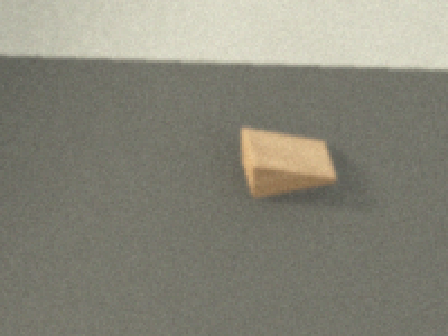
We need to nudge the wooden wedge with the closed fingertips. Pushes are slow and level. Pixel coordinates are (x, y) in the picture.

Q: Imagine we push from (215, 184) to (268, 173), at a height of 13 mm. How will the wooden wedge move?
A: It slides, and turns counterclockwise by about 20° (seen from above).
